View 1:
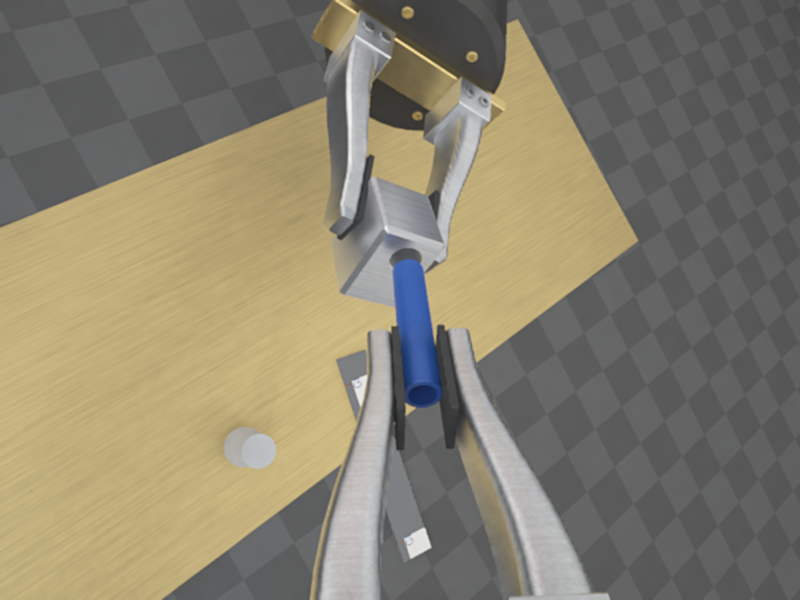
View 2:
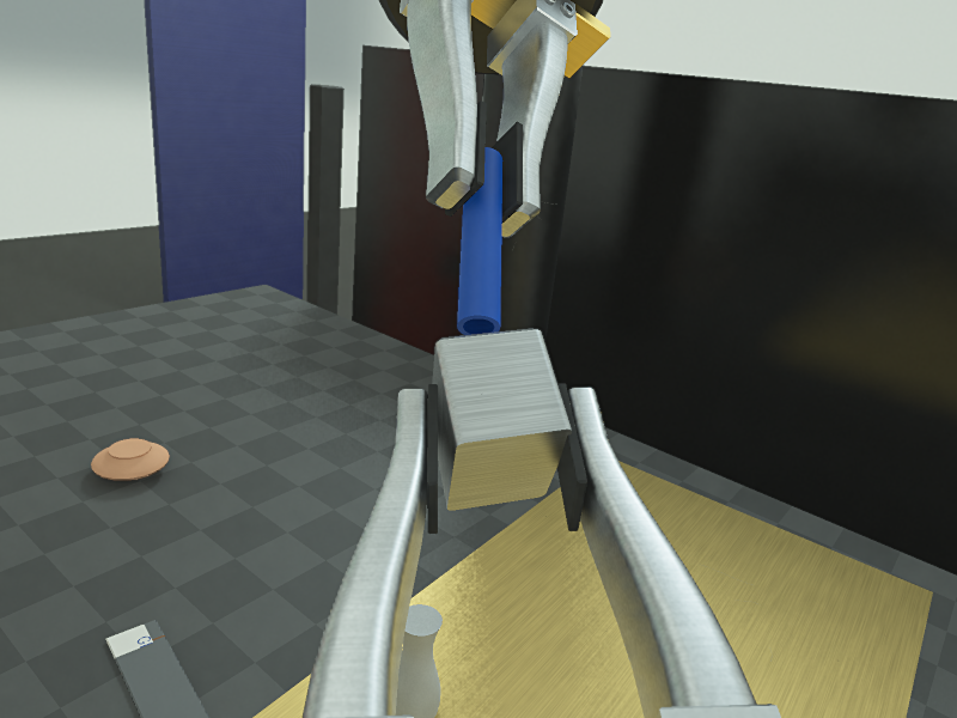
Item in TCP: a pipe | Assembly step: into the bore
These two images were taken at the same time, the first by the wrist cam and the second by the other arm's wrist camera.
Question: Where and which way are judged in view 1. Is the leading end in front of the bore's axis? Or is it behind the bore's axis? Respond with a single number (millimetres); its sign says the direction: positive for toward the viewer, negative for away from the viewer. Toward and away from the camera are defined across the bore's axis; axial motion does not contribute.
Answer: 2
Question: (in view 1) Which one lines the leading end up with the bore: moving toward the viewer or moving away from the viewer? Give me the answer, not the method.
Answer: away
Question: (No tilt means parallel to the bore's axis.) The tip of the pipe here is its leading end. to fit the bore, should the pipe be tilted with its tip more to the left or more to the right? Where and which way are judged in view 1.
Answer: left
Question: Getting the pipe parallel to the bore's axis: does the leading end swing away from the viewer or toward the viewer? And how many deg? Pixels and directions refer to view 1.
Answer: 13 degrees toward
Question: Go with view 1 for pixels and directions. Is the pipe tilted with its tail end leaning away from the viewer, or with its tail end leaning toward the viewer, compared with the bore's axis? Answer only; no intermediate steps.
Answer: toward
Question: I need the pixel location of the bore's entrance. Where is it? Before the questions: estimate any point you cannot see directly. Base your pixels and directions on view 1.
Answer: (405, 260)
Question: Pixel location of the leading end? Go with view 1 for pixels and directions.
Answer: (408, 272)
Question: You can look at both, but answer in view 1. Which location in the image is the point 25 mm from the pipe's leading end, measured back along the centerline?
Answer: (413, 320)
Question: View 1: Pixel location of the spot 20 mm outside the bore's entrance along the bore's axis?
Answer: (417, 303)
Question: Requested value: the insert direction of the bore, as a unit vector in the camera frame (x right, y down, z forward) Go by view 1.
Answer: [-0.19, -0.74, 0.65]
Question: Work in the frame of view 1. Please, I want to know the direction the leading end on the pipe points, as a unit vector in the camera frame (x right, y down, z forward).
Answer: [-0.05, -0.61, 0.79]
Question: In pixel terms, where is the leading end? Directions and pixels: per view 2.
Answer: (478, 327)
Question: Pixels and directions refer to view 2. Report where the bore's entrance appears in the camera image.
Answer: (478, 355)
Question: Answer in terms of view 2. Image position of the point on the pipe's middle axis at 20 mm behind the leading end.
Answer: (480, 261)
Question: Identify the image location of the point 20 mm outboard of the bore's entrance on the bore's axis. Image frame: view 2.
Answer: (463, 291)
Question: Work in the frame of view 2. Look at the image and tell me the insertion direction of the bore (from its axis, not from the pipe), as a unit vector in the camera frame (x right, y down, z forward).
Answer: [0.20, 0.81, -0.55]
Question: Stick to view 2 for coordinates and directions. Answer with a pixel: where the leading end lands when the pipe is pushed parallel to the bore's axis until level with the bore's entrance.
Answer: (484, 351)
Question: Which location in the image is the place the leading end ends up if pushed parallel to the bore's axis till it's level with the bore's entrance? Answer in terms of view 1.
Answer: (403, 256)
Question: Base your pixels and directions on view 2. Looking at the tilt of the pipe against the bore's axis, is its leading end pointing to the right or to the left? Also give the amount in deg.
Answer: 13 degrees left
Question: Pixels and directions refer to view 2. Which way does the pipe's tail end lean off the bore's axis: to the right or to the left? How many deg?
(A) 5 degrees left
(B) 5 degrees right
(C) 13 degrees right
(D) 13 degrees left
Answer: C
